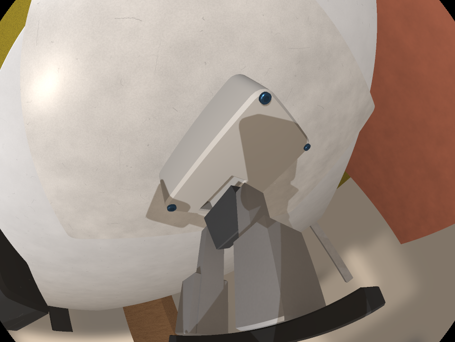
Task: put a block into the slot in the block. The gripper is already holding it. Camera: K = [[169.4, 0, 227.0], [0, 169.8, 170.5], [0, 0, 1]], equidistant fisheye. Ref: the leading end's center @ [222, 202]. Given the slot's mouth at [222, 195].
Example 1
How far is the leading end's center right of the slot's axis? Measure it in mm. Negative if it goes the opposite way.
-2
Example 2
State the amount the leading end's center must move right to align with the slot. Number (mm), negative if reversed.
+2
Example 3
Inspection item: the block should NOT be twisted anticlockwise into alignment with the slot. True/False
True
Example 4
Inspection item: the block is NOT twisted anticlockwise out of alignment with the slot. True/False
False
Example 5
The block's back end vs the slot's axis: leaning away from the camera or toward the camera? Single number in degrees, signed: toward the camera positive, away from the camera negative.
+2
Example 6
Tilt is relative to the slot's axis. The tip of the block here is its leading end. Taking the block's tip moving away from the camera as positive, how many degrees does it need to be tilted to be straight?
-2°
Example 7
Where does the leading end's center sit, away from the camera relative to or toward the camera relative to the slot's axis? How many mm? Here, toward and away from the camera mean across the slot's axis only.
toward, 9 mm
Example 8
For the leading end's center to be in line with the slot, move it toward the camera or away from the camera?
away
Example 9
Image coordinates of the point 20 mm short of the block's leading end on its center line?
[235, 228]
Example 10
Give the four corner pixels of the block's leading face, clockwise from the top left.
[230, 185], [241, 187], [215, 217], [204, 216]
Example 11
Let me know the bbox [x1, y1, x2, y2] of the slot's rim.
[200, 176, 245, 211]
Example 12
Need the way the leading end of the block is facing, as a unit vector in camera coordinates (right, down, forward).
[-0.39, -0.67, 0.64]
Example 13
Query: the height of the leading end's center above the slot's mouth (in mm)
10 mm
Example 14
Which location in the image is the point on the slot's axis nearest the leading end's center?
[227, 207]
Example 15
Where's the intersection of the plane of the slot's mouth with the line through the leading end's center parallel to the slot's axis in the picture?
[216, 190]
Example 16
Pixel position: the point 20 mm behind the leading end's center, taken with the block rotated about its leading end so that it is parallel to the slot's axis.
[235, 229]
